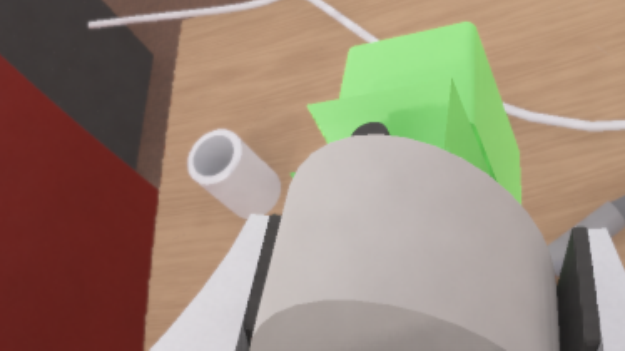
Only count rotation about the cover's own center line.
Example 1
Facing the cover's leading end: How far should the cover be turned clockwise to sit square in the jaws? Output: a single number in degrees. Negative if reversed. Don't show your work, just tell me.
-19
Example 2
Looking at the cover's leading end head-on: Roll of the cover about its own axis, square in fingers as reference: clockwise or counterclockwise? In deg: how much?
19° clockwise
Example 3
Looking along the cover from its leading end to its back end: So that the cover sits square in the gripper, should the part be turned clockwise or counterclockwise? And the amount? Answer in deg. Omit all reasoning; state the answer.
19° counterclockwise
